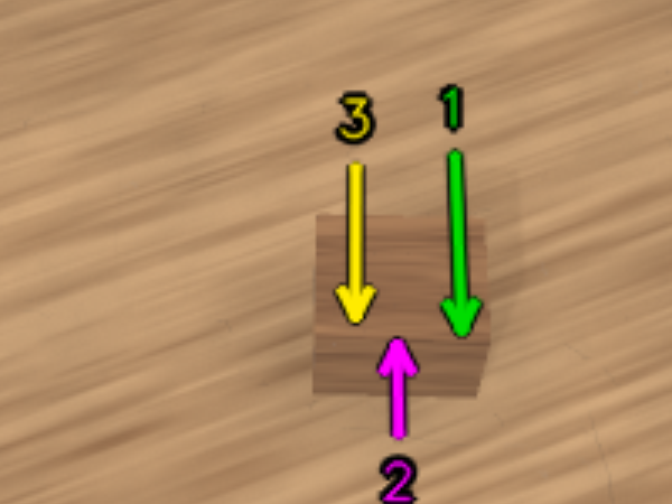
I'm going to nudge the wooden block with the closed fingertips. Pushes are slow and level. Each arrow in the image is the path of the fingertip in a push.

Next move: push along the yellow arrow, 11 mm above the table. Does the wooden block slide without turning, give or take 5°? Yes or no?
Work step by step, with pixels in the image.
The push goes from (356, 167) to (355, 317).
In the image, it goes mostly down.
The center of mass is at (397, 307). Projected to the push's height, it's at (395, 320).
The push's line passes left of the center of mass.
Pushing down, left of the center of mass, turns it counterclockwise.
Answer: No
